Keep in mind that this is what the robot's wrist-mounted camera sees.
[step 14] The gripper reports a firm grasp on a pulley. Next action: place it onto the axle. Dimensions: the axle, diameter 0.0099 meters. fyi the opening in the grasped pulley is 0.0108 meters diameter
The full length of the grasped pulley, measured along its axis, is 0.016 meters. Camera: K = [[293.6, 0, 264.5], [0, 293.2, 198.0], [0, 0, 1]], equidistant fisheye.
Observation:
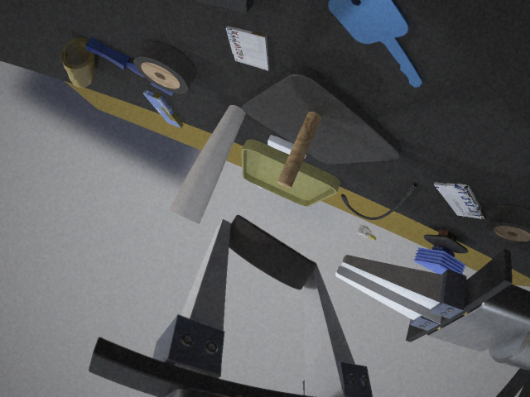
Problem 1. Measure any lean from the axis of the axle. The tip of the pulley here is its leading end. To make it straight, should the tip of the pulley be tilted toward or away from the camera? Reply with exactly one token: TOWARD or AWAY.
AWAY
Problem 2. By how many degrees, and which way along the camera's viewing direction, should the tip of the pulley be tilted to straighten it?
3° away from the camera
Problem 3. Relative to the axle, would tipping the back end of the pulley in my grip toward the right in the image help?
Yes
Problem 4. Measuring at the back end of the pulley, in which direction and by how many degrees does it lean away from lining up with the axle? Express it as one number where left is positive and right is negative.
+9°
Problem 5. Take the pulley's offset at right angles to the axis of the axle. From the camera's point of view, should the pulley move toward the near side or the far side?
Toward the far side.
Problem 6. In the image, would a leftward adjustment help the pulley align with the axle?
Yes
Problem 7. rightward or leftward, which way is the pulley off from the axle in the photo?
rightward
